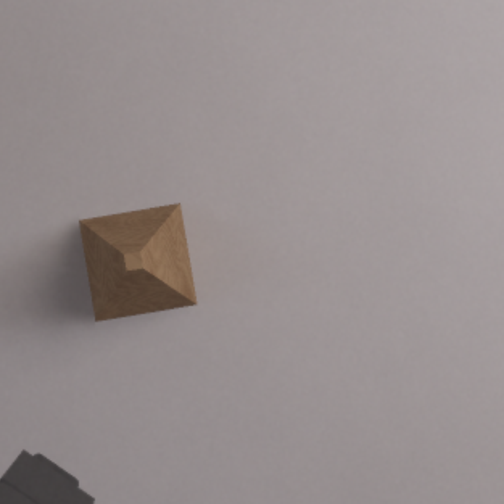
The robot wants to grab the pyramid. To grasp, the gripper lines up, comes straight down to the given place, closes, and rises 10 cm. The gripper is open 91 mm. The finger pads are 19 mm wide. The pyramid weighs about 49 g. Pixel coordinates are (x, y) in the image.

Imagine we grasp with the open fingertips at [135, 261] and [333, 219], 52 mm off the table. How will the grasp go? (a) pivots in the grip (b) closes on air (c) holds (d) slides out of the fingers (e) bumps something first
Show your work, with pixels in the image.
Way in: a finger hits the pyramid at [131, 253].
Answer: e
